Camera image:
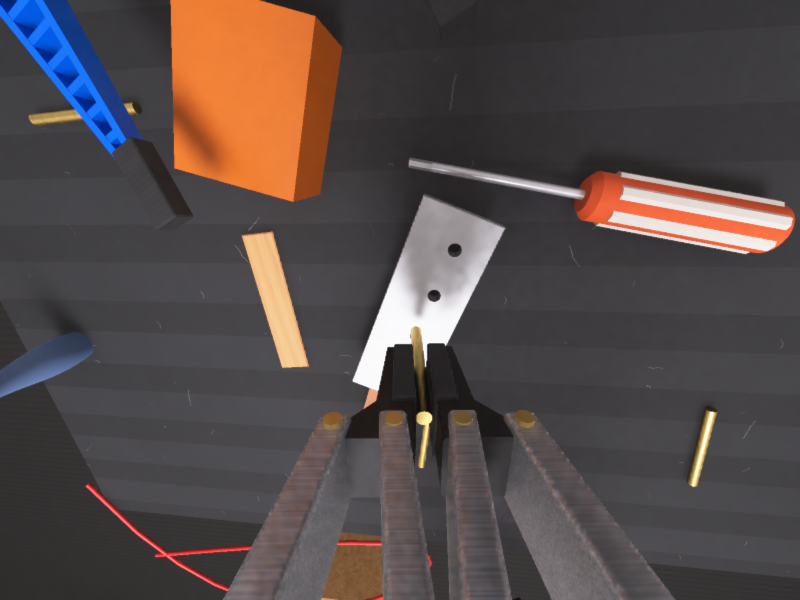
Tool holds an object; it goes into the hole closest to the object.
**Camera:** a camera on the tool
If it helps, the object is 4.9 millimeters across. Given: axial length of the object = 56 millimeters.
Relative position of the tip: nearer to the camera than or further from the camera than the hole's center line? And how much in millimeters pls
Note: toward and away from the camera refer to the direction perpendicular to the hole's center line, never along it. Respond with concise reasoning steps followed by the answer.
Tip at x=415, y=330, hole at x=415, y=336
Gap along the axis ≈ 8.4 mm
Pushed straight in, it lands at x=417, y=322
Its miss has a component of 13.7 px nearer to the camera
Scale that way ≈ 1.84 px/mm
Offset = 13.7 / 1.84 = 7.4 mm
So: 7.4 mm nearer
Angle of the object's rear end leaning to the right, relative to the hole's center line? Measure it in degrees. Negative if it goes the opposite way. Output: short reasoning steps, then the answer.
Tip at x=415, y=330
50 mm back along its center line: x=422, y=405
If it were straight, that would be at x=405, y=405
The difference has a component of 17.4 px to the right
At about 3.2 px/mm, that's 17.4 / 3.2 = 5.4 mm
Its rear end leans asin(5.4 / 50) = 6° that way, so its tip points to the left
So: +6
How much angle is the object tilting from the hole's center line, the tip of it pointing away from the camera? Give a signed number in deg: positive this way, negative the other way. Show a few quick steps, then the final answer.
Tip at x=415, y=330
50 mm back along its center line: x=422, y=405
If it were straight, that would be at x=405, y=405
The difference has a component of 2.4 px nearer to the camera
At about 2.54 px/mm, that's 2.4 / 2.54 = 0.9 mm
Its rear end leans asin(0.9 / 50) = 1° that way, so its tip points further from the camera
So: +1
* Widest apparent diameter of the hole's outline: 12 px
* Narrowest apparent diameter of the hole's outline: 11 px
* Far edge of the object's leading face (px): x=415, y=335
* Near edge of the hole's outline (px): x=416, y=330
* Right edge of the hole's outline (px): x=422, y=337
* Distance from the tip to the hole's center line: 7.4 mm
